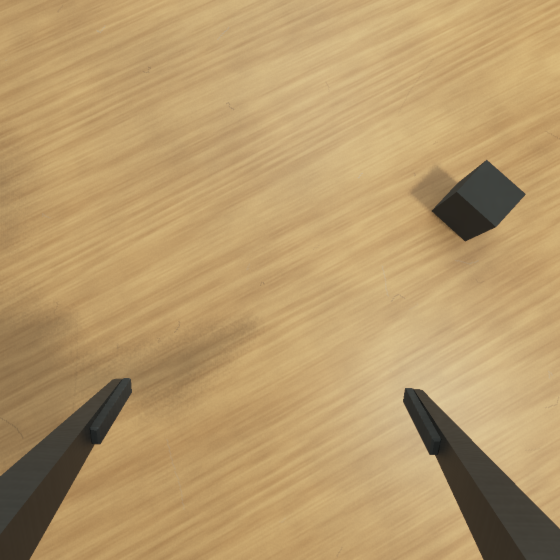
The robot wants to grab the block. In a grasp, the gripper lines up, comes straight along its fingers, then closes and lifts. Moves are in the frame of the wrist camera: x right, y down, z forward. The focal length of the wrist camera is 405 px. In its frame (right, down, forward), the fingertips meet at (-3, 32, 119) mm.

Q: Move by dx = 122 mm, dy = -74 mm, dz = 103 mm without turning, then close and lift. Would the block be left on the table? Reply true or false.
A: false

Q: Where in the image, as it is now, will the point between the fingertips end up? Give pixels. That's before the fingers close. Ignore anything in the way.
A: (495, 203)
